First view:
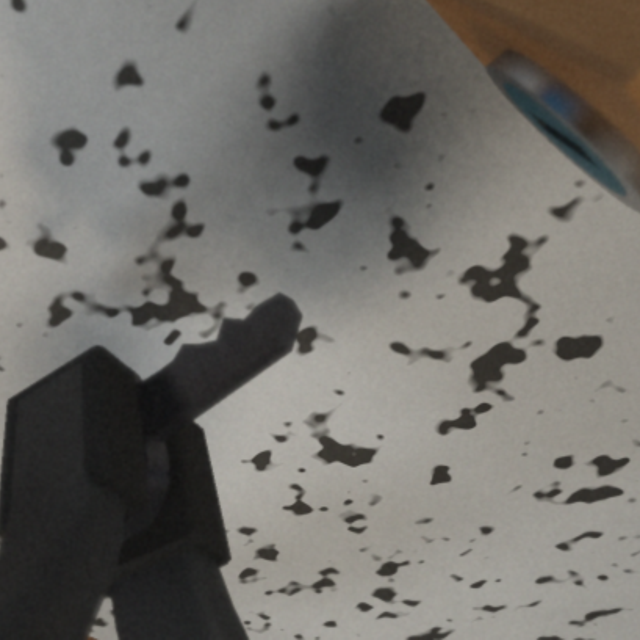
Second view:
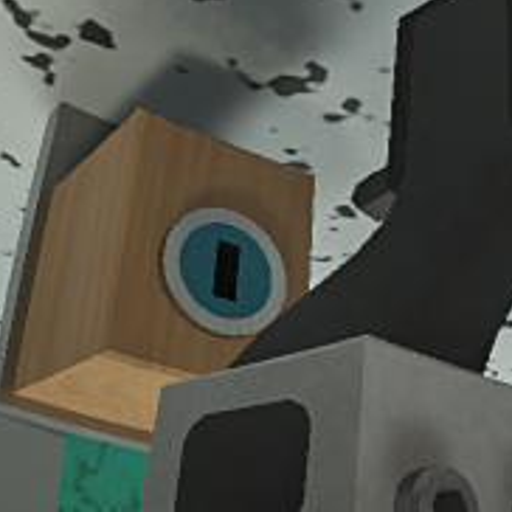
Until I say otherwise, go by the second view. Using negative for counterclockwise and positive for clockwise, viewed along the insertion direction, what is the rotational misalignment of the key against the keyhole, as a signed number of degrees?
+18.2°
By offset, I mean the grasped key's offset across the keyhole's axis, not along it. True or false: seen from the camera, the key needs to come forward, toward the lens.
True
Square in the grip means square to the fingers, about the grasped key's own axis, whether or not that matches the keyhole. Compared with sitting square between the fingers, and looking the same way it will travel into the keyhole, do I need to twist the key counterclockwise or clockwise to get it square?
counterclockwise
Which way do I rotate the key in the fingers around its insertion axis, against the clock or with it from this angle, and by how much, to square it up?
Against the clock, 14.3°
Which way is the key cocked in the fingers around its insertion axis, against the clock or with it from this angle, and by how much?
With the clock, 14.3°
